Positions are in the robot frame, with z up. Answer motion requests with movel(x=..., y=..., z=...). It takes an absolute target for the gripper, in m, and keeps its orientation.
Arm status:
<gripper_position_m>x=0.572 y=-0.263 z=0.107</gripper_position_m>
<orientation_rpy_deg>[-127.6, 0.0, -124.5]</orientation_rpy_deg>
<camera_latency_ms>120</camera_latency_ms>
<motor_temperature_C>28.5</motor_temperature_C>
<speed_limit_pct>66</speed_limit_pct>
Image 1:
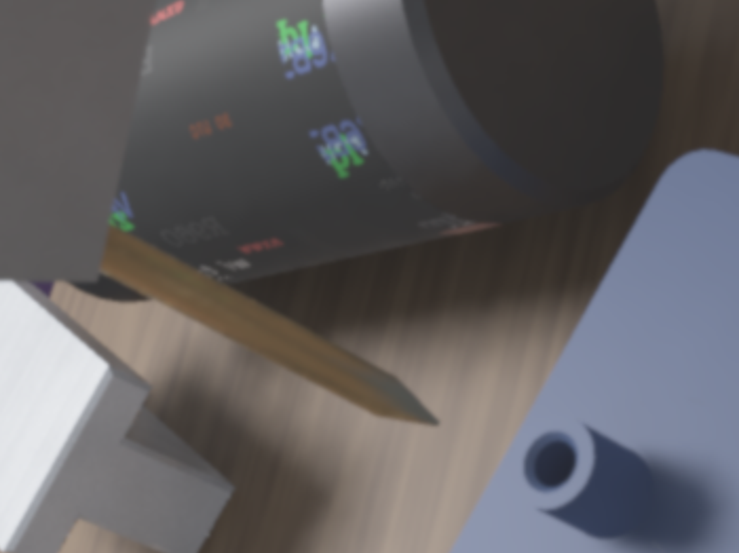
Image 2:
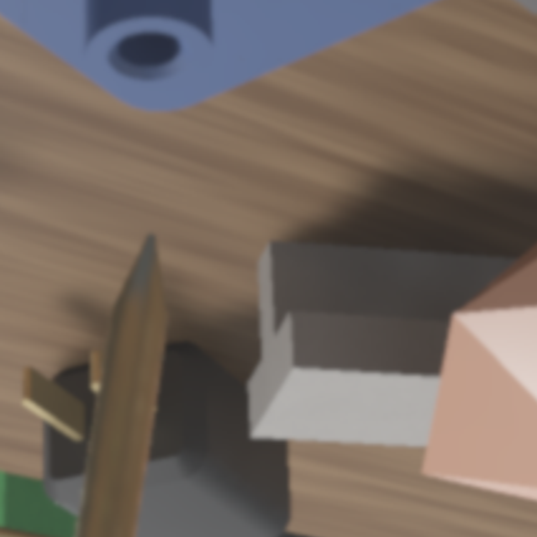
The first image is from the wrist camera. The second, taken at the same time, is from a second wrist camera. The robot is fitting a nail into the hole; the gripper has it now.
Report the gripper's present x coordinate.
0.572 m
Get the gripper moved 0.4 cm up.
movel(x=0.572, y=-0.263, z=0.111)
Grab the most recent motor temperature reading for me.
28.5 C
